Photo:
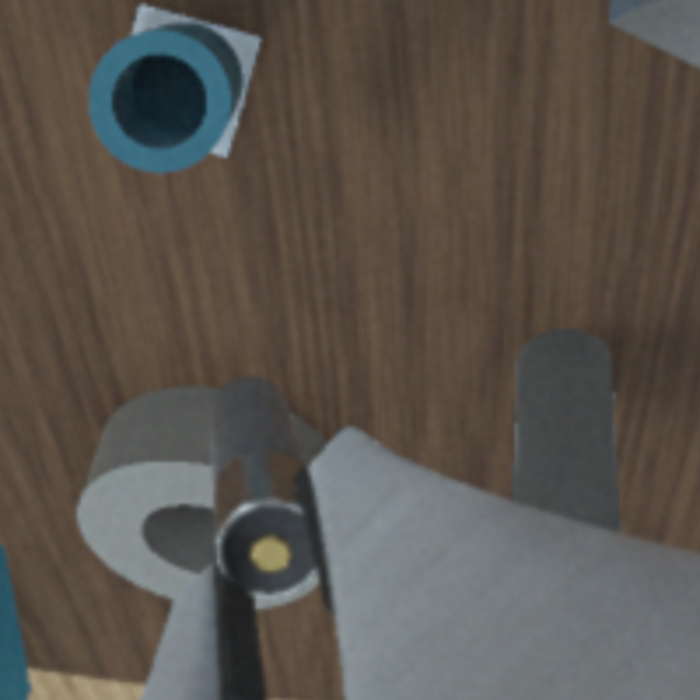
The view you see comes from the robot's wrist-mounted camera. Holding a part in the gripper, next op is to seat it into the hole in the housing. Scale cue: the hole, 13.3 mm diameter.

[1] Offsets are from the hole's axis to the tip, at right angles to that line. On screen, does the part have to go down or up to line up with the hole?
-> Up
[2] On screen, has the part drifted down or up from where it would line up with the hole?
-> Down
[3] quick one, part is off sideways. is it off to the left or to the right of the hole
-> to the right
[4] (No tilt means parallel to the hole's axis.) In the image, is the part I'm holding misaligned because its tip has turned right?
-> No
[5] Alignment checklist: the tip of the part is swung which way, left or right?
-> left
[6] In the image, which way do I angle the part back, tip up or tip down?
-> Tip up
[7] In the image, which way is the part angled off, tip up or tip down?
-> Tip down
